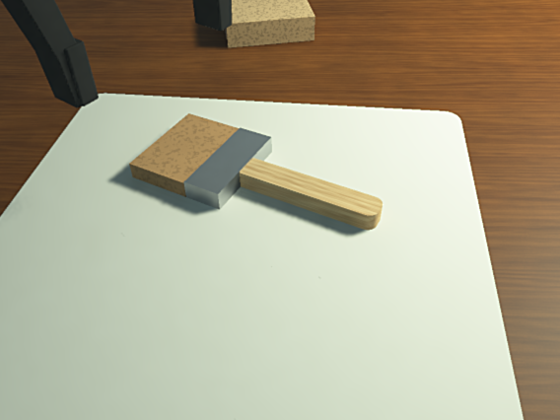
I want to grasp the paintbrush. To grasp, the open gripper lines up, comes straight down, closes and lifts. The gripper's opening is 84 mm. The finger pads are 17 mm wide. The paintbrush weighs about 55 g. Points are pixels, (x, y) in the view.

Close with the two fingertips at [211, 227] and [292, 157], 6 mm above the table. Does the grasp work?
Yes
